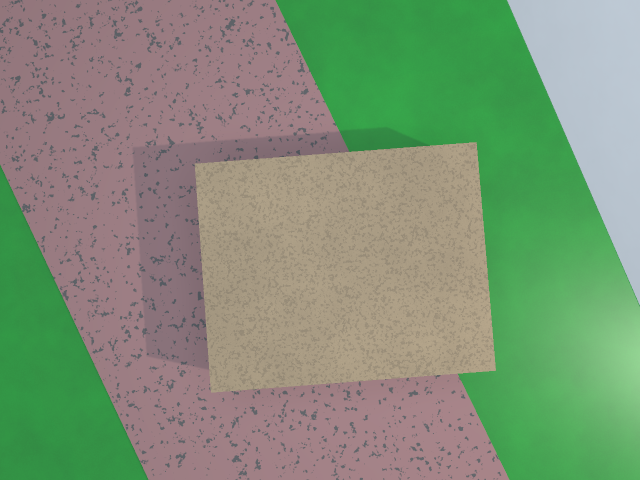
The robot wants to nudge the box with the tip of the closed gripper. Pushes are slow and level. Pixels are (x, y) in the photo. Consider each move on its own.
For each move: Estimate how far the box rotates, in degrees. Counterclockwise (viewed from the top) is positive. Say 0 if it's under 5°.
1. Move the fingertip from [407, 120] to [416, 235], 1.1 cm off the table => -25
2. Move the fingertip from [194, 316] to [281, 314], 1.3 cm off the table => 10
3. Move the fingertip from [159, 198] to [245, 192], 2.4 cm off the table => -9
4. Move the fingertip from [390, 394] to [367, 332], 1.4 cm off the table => 0
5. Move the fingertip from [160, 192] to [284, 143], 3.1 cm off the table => -25
